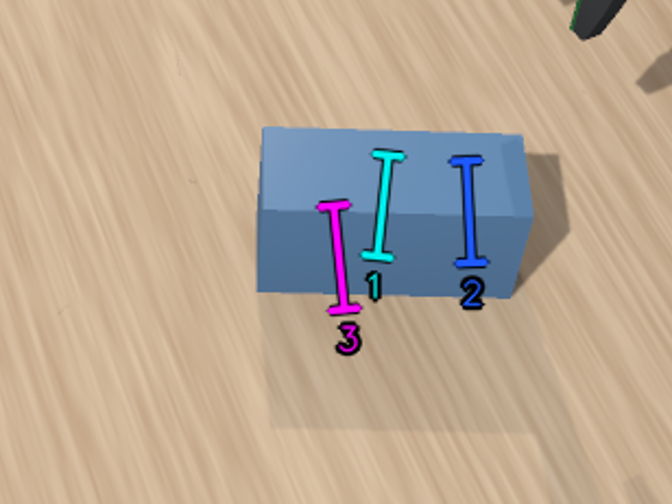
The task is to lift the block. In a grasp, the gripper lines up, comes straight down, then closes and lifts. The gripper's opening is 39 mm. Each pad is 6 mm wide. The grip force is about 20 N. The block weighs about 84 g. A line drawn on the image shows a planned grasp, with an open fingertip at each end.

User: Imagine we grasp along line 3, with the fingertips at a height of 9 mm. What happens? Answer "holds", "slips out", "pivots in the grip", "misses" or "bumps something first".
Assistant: bumps something first
